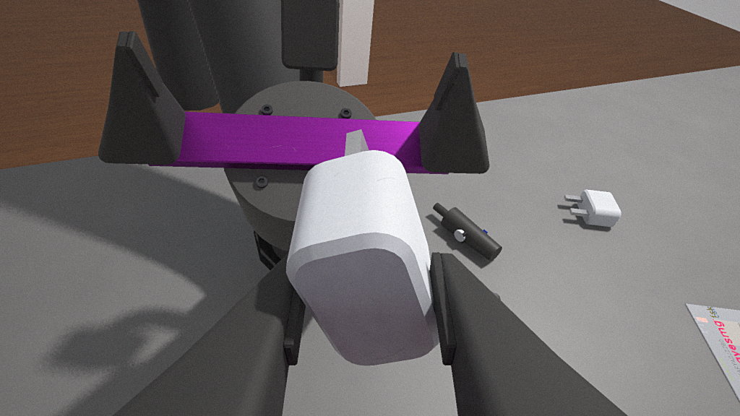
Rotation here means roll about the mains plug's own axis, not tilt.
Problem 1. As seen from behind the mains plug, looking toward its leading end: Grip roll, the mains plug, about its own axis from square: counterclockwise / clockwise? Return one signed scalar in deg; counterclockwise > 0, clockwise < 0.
+17
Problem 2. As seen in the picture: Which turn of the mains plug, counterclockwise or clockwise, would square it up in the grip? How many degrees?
Clockwise, 17°
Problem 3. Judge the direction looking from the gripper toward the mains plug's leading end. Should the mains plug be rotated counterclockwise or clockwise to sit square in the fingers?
Clockwise
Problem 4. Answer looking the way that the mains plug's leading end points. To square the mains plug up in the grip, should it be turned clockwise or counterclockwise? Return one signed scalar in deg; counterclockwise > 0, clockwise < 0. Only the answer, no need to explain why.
-17
